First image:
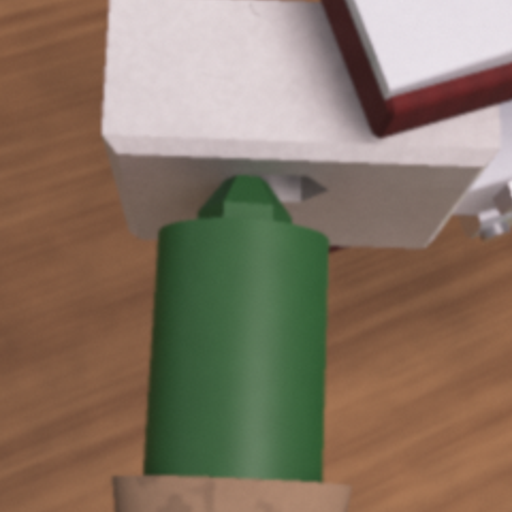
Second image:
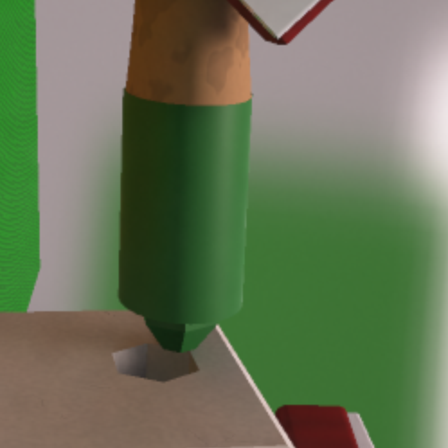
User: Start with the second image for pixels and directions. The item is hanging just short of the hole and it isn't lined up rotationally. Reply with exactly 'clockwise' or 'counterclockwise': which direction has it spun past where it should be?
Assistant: clockwise
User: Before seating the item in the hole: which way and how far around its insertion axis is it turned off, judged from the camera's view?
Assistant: clockwise 3.5°
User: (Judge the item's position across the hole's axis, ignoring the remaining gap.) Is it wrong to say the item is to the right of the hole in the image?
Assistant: No
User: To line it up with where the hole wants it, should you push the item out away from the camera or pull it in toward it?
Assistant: Pull in
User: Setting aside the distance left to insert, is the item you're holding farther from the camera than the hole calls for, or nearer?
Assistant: Farther
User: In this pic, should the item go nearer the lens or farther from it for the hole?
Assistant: Nearer
